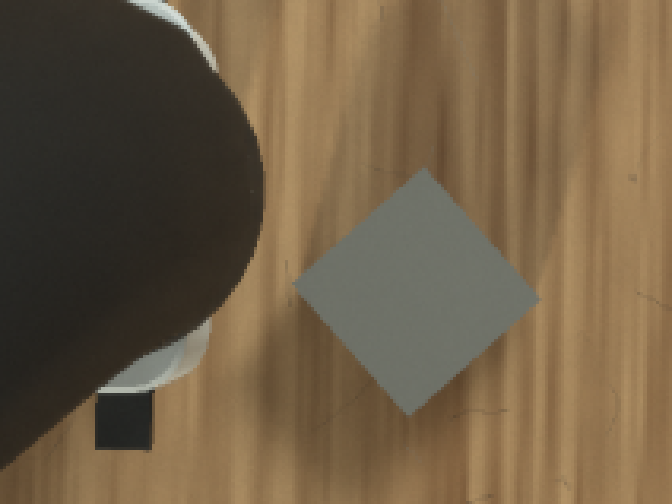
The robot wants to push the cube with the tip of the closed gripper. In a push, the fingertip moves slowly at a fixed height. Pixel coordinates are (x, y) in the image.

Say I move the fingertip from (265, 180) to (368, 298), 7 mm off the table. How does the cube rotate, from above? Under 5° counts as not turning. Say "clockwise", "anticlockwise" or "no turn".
anticlockwise
